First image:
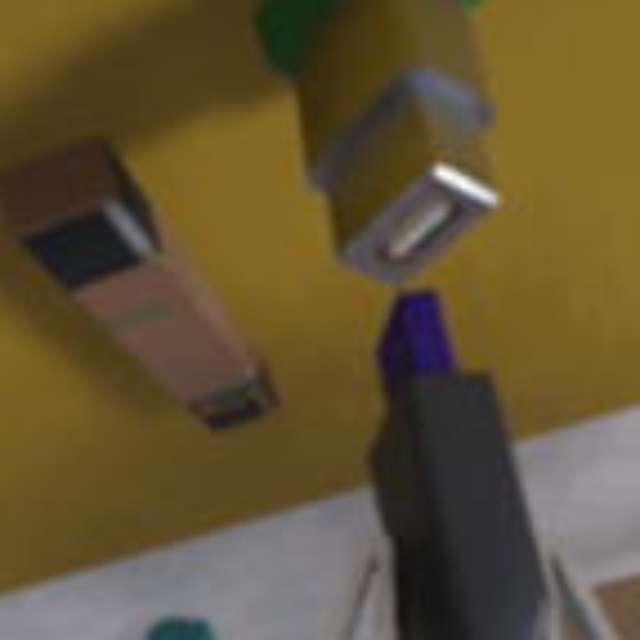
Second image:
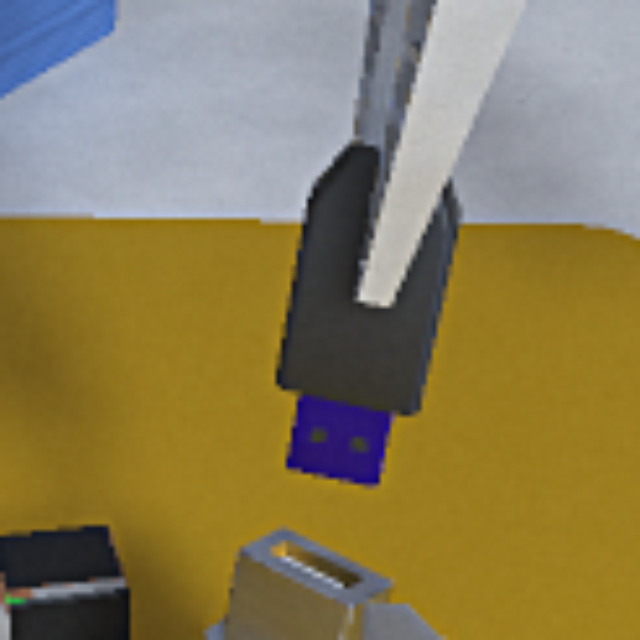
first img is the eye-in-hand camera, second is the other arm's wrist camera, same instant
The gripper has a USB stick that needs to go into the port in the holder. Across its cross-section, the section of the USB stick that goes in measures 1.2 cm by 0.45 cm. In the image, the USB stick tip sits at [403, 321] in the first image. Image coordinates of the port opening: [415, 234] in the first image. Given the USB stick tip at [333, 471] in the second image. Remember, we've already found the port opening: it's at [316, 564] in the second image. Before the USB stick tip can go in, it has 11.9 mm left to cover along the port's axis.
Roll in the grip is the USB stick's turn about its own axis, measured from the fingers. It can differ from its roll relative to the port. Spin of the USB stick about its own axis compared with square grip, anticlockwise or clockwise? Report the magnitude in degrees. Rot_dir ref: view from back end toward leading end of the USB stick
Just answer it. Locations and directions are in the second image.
Clockwise, 13 degrees
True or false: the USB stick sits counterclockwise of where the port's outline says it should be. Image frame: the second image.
True.
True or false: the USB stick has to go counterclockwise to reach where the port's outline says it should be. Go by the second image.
False.
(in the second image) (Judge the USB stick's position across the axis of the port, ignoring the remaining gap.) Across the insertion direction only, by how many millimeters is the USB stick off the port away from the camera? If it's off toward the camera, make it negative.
+3.2 mm
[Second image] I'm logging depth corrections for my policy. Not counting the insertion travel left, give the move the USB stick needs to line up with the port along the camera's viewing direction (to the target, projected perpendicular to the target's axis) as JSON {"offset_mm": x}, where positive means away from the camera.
{"offset_mm": -3.2}
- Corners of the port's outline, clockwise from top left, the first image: [367, 257], [436, 195], [466, 210], [397, 270]
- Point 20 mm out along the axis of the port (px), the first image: [444, 380]
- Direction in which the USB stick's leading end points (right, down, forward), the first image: [-0.19, -0.92, 0.35]
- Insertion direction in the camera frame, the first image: [-0.14, -0.91, 0.38]
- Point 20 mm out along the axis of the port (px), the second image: [347, 424]
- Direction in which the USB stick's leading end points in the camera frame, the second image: [-0.18, 0.88, 0.44]
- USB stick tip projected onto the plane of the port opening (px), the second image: [315, 552]
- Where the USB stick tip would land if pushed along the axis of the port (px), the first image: [388, 236]
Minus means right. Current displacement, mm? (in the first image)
3.2 mm
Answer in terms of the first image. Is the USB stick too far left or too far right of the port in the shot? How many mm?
Left, 3.2 mm
